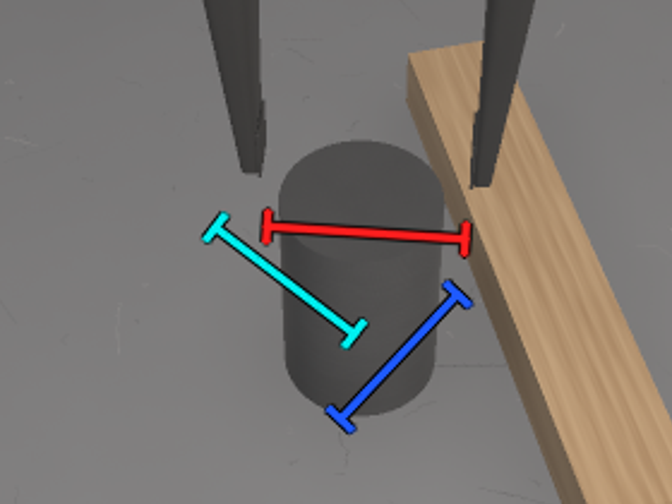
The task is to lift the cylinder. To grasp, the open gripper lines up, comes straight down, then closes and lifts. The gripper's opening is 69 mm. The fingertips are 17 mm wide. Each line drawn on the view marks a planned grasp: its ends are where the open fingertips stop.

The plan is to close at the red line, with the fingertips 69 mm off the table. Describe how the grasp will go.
It's held firmly, and lifts cleanly.
